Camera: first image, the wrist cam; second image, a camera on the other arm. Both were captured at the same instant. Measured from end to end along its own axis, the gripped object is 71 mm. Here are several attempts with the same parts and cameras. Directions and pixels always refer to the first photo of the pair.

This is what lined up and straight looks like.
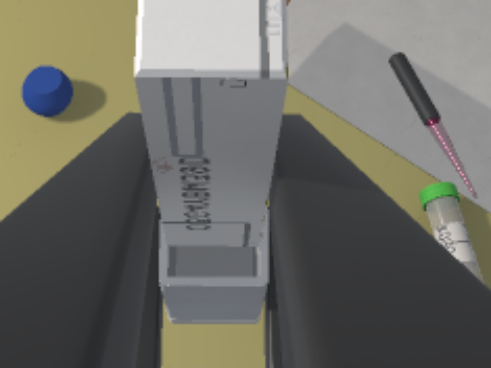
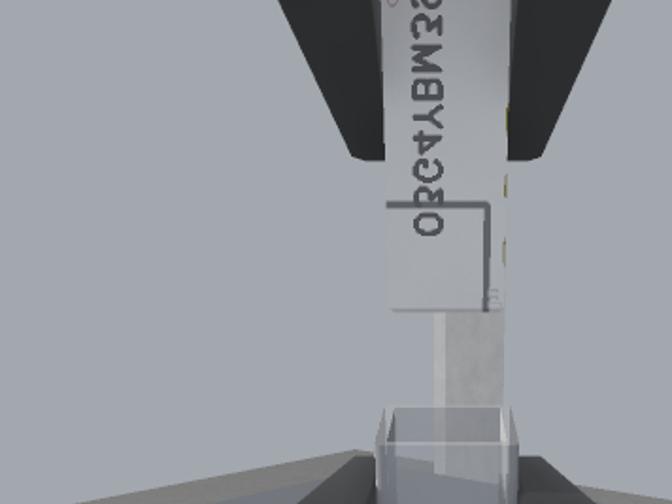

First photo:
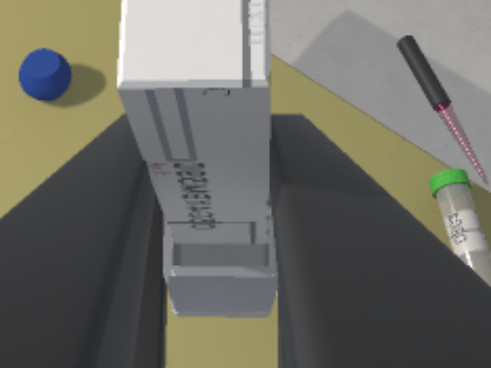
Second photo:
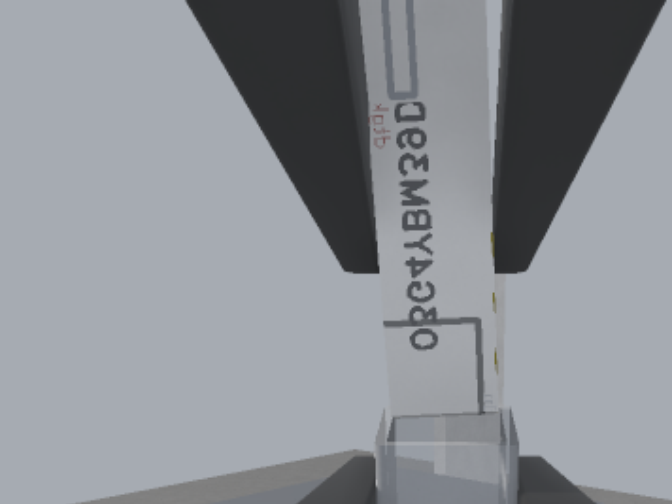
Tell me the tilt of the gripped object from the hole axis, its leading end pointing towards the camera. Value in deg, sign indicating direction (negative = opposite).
-0.7
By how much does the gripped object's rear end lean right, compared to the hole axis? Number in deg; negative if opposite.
-2.8
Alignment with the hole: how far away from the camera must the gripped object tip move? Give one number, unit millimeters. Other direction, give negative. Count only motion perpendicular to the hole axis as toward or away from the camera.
-2
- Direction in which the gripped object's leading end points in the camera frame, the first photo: [0.05, 0.39, 0.92]
